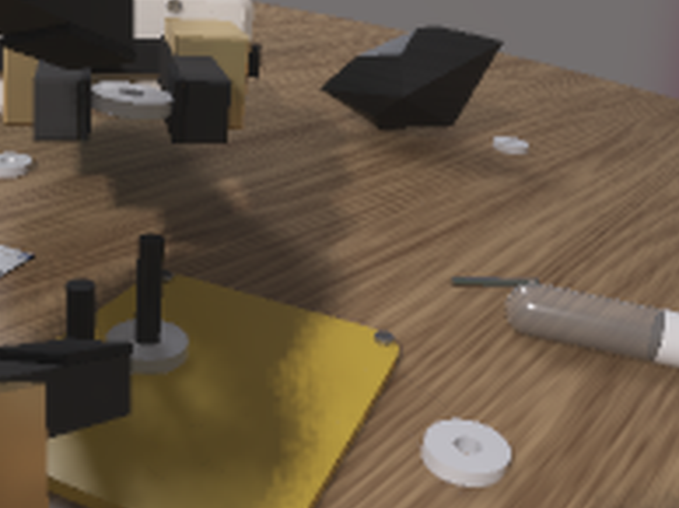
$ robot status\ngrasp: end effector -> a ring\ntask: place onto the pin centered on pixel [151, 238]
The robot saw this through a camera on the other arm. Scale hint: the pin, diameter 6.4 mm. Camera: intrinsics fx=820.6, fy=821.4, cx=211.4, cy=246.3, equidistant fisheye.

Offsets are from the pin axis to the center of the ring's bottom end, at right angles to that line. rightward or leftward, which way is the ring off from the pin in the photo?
leftward
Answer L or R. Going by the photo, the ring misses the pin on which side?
L
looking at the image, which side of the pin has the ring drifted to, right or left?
left
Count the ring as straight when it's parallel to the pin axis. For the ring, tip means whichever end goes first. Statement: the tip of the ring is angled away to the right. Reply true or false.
false
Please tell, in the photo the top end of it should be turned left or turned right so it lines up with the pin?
left
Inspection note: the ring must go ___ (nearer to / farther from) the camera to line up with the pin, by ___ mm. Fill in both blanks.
Nearer to, 22 mm
